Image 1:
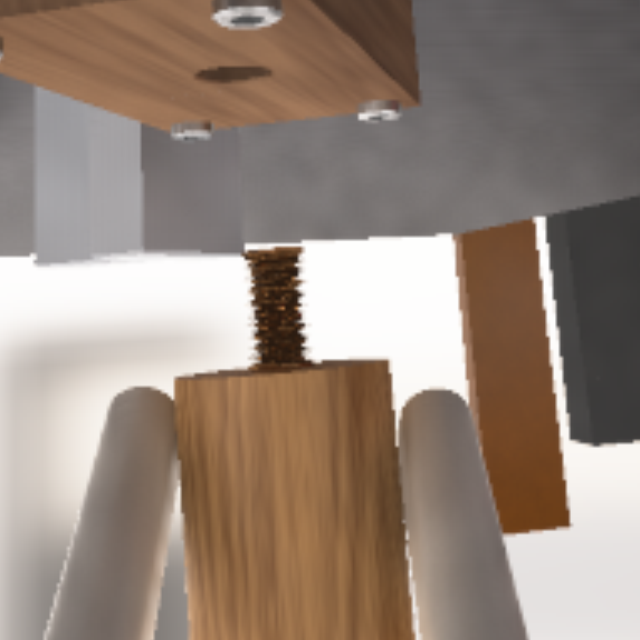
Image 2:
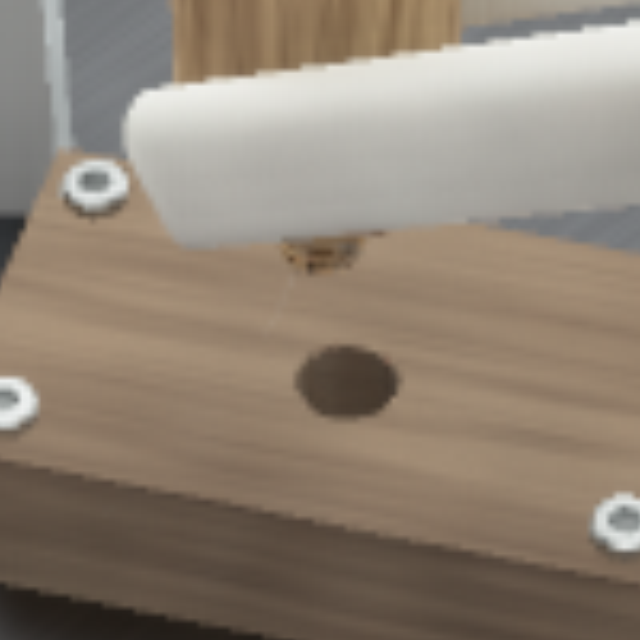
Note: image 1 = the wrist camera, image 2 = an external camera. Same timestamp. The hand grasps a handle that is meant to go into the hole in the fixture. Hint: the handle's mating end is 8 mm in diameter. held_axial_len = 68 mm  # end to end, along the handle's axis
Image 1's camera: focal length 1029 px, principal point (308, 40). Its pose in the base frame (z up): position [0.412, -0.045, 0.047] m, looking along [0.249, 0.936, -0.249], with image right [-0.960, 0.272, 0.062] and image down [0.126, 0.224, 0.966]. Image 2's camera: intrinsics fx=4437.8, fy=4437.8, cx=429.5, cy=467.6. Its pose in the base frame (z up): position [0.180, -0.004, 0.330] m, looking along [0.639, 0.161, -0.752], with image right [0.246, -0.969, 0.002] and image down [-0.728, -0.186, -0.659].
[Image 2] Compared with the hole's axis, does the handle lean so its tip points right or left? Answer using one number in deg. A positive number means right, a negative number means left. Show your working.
Tip at (321, 245)
20 mm back along its center line: (317, 90)
If it were straight, that would be at (317, 85)
The difference has a component of 0.1 px right
At about 11.44 px/mm, that's 0.1 / 11.44 = 0.0 mm
Its back end leans asin(0.0 / 20) = 0° that way
Answer: 0

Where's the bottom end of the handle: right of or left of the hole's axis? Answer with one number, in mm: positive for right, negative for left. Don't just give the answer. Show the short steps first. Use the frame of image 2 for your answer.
Tip at (321, 245), hole at (346, 380)
Gap along the axis ≈ 21.8 mm
Pushed straight in, it lands at (325, 405)
Its miss has a component of 22.1 px left
Scale that way ≈ 10.55 px/mm
Offset = 22.1 / 10.55 = 2.1 mm
Answer: -2.1

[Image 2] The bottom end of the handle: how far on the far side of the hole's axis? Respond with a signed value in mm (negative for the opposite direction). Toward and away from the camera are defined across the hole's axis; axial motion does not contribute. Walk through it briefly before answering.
Image 2: tip at (321, 245), hole at (346, 380)
Image 1: tip at (273, 249), hole at (233, 75)
Let g be the gap along the axis, d the offset away from image 2's camera, and s the offset to the right in image 2
s ≈ -2.1 mm
In image 2 it looks 12.4 mm out along the axis: 0.67 g + 0.74 d = 12.4
In image 1 it looks 21.2 mm out along the axis: 0.98 g + 0.13 d - 0.18 s = 21.2
Solving: g = 21.6 mm, d = -2.8 mm
Answer: -2.8
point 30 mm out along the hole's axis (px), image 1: (244, 322)
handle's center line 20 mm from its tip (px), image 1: (286, 425)
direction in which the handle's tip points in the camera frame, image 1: [-0.09, -0.96, 0.26]
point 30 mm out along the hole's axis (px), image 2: (342, 155)
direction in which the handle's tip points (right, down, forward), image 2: [0.00, 0.64, 0.77]
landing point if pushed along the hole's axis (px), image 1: (263, 73)
